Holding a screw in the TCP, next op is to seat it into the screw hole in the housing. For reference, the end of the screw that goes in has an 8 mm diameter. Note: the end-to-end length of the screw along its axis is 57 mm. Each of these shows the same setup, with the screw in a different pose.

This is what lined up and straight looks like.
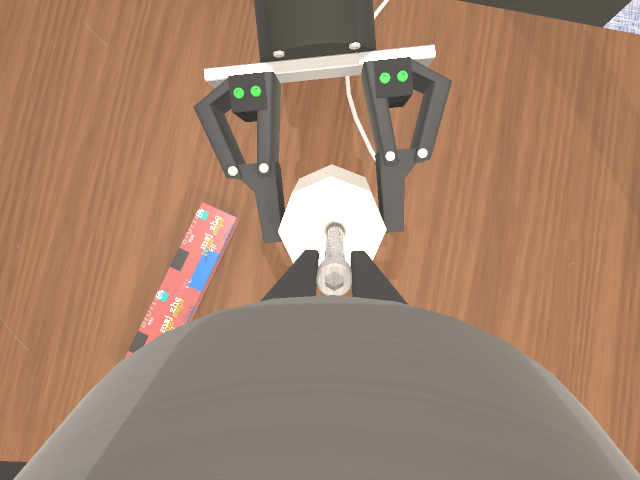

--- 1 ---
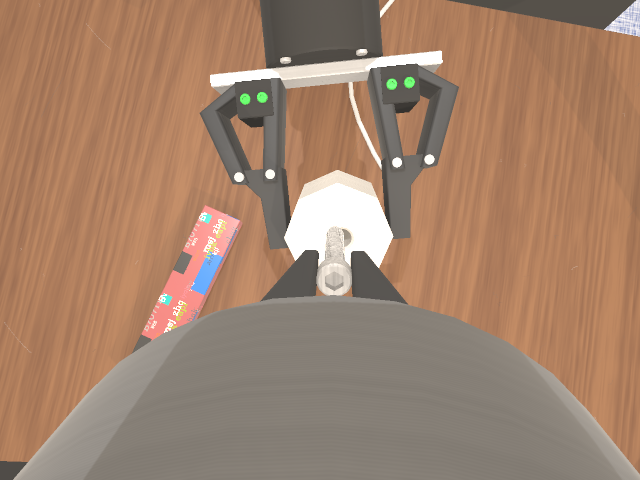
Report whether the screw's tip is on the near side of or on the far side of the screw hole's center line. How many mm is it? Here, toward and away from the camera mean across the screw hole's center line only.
near side, 2.8 mm

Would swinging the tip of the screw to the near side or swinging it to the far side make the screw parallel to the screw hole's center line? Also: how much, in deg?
0°
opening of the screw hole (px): (341, 238)
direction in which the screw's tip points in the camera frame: [0.04, -0.29, 0.96]
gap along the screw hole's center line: 1.8 mm

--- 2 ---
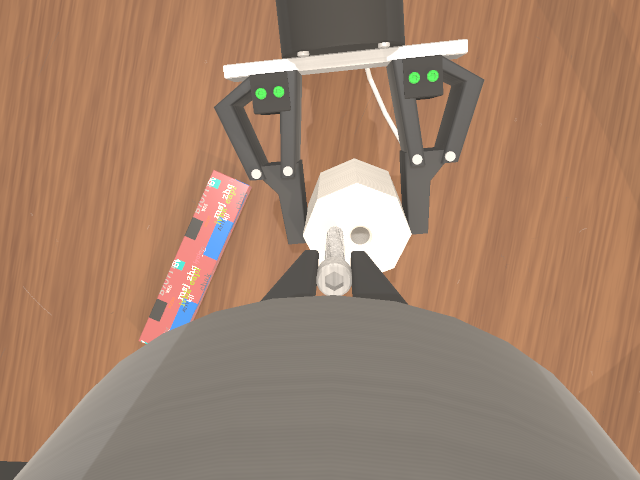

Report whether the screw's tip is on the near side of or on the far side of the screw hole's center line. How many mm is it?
near side, 3.3 mm

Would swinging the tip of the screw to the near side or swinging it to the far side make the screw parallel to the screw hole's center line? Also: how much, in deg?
near side, 9°
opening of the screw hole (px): (360, 236)
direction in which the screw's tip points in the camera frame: [0.04, -0.29, 0.96]
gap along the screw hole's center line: 3.4 mm

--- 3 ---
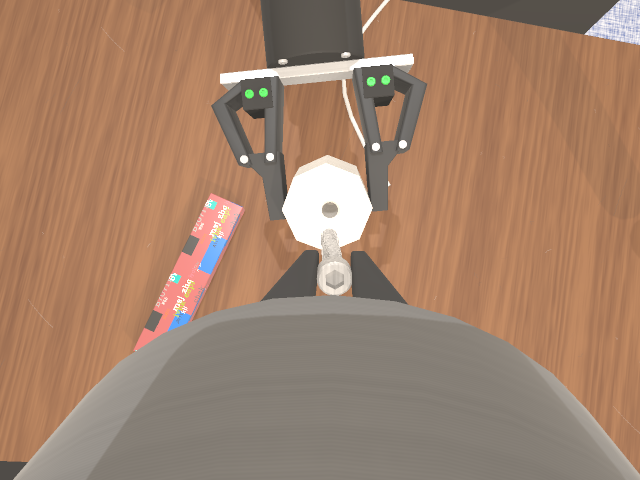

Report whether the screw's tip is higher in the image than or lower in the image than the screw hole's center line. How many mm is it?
lower, 1.4 mm

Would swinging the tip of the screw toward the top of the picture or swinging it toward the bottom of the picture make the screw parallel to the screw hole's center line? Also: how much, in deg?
up, 2°
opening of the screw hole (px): (329, 210)
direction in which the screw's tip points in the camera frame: [-0.01, -0.26, 0.96]

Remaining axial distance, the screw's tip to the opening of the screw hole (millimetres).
Hard to tell from nearly end-on: probably 31 to 57 mm. A side view would help.

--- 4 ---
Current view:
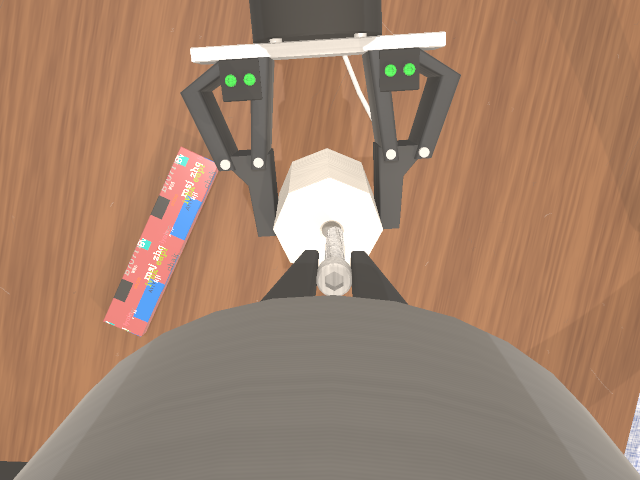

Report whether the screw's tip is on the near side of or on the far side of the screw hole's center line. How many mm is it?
far side, 0.8 mm

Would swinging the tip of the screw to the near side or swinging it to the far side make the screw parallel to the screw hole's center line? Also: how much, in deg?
near side, 13°
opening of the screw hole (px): (331, 231)
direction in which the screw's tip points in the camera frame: [0.04, -0.29, 0.96]
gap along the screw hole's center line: 1.6 mm

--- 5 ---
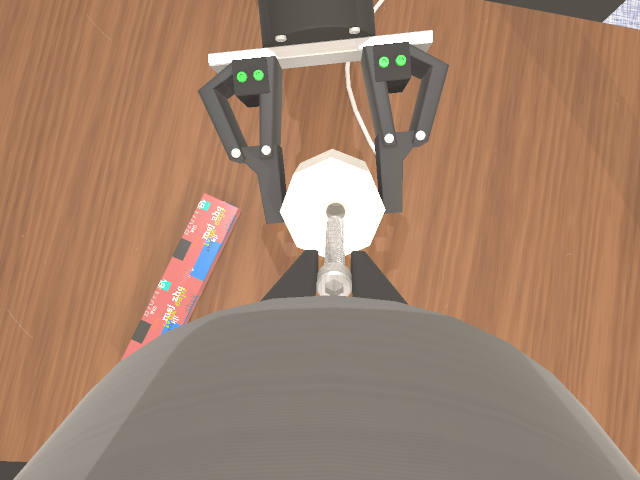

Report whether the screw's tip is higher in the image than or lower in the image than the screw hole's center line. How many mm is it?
lower, 2.1 mm

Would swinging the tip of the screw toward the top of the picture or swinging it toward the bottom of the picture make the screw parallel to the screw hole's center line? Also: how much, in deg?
down, 8°
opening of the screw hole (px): (335, 212)
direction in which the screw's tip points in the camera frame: [0.04, -0.42, 0.90]

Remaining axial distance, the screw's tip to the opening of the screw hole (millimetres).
Hard to tell from nearly end-on: probably 0 to 21 mm. A side view would help.

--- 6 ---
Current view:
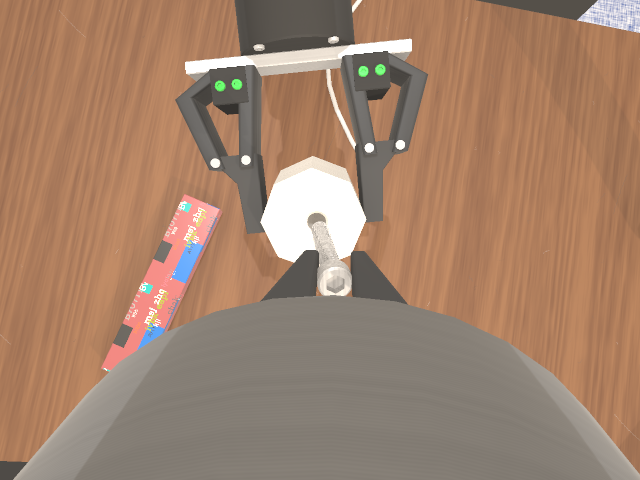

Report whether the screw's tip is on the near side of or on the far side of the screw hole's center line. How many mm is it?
far side, 0.1 mm

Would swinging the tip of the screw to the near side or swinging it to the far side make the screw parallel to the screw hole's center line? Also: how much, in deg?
far side, 3°
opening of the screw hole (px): (316, 222)
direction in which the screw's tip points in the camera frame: [-0.09, -0.35, 0.93]
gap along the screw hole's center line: 10.3 mm

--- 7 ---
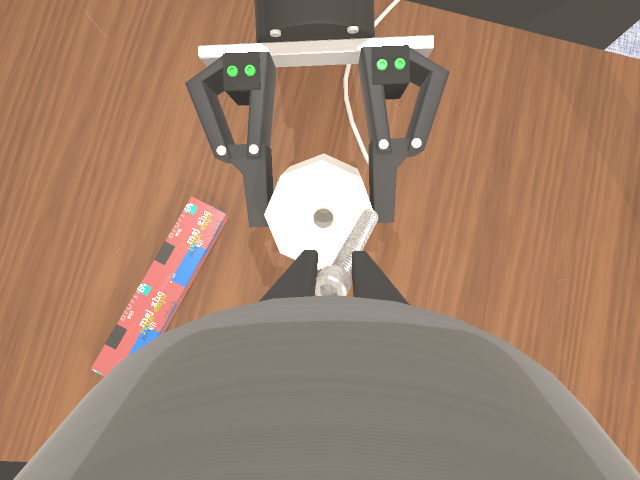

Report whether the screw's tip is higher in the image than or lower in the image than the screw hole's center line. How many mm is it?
higher, 1.6 mm

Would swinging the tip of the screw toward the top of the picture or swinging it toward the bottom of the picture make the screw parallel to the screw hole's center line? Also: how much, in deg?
down, 16°
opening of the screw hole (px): (323, 218)
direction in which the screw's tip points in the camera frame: [0.34, -0.50, 0.80]

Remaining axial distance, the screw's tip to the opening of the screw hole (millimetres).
Hard to tell from nearly end-on: probably 0 to 10 mm. A side view would help.
